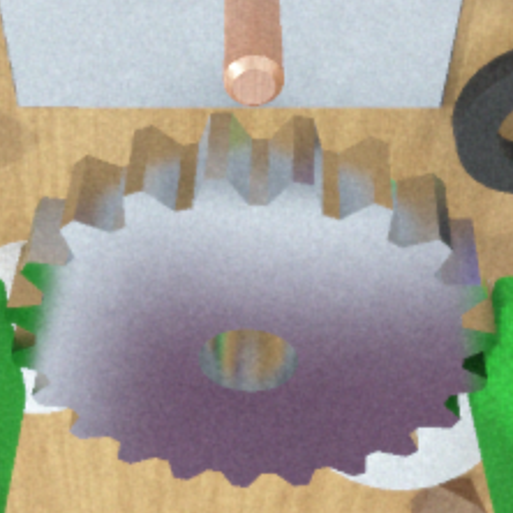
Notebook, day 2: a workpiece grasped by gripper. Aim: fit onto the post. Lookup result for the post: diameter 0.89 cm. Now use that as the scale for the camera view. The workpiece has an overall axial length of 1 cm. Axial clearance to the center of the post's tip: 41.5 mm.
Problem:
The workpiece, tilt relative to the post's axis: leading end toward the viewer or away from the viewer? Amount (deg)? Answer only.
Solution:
0 deg

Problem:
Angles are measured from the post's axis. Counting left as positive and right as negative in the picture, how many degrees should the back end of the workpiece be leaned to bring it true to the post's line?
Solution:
-3°

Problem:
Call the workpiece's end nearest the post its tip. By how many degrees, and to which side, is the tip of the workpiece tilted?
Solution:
3° to the right
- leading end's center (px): (251, 297)
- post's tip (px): (254, 87)
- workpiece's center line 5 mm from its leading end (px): (249, 329)
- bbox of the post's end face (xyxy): [232, 69, 275, 104]
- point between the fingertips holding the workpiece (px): (248, 339)
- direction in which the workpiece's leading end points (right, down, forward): [0.05, -0.79, 0.62]
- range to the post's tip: 15.5 cm
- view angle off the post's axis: 37 deg
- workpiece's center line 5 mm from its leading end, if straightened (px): (251, 329)
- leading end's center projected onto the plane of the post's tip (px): (247, 81)
